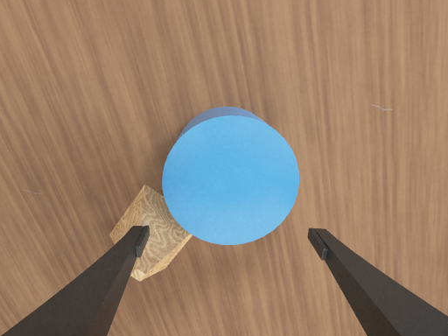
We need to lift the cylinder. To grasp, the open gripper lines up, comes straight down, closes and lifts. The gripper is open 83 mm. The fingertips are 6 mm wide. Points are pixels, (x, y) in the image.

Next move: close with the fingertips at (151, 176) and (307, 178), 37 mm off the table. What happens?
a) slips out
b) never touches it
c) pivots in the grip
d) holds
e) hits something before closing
d
